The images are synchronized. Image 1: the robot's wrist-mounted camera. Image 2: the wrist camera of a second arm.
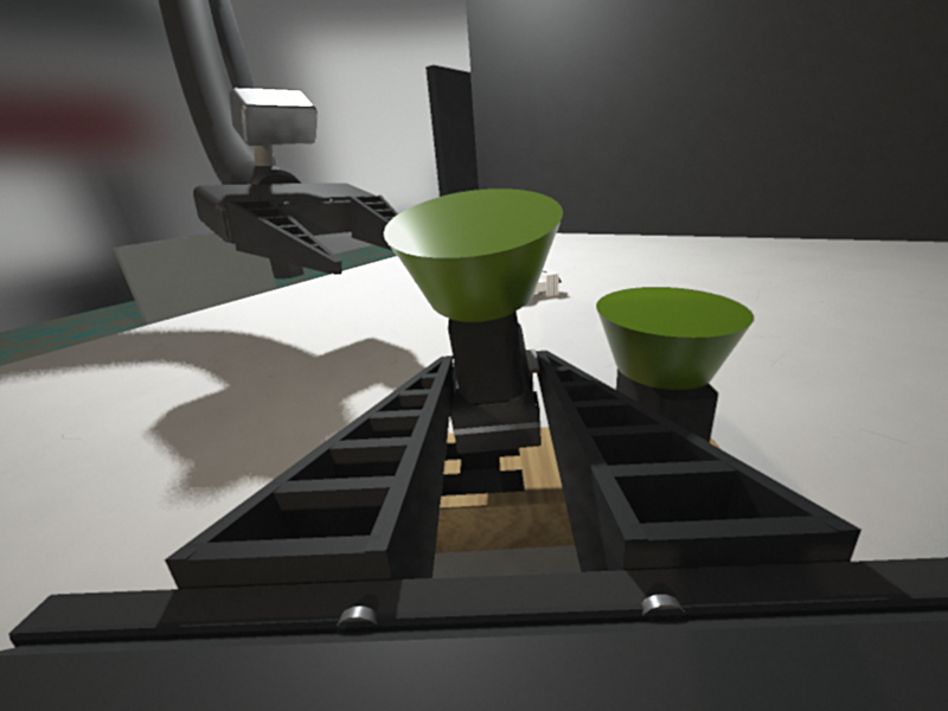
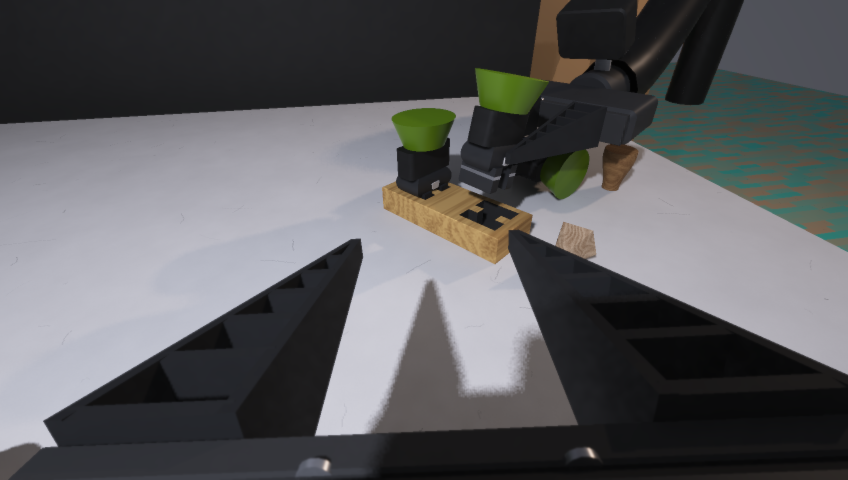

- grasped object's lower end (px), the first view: (497, 421)
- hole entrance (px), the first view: (480, 465)
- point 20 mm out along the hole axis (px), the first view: (476, 422)
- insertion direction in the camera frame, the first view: [0.07, 0.91, 0.41]
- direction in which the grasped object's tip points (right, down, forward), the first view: [0.11, 0.80, 0.59]
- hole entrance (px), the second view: (489, 214)
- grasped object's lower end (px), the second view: (484, 184)
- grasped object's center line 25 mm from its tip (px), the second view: (492, 151)
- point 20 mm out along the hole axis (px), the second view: (491, 190)
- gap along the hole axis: 21.3 mm
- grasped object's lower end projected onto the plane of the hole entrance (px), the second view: (482, 209)
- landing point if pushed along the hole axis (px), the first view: (500, 467)
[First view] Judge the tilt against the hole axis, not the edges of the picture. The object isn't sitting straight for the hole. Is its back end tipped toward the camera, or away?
Toward
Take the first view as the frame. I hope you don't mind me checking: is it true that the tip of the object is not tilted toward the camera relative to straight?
Yes
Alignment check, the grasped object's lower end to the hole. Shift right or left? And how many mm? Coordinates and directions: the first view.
8.1 mm left
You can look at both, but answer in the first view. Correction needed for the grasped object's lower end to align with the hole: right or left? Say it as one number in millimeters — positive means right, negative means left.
-8.1
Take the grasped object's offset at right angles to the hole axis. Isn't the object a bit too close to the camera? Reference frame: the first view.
Yes
